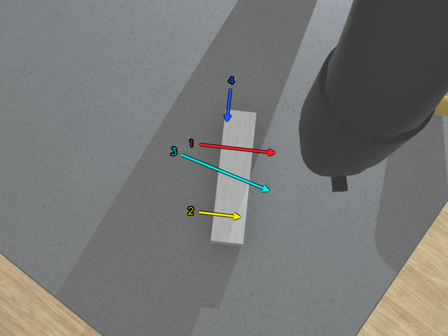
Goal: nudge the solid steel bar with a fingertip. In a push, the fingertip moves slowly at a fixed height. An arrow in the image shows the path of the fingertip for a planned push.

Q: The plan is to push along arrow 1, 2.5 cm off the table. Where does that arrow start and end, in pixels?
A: From [200, 144] to [273, 152]

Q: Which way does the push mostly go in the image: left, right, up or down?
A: right

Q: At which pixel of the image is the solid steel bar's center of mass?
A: [233, 177]

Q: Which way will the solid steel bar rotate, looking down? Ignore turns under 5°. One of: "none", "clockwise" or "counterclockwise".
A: clockwise
